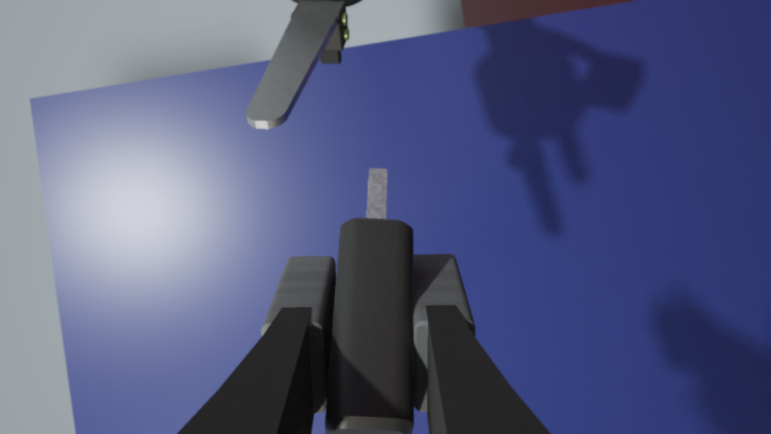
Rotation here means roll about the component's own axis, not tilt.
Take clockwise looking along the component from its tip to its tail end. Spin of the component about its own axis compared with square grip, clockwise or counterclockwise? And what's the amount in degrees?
counterclockwise, 4.4 degrees
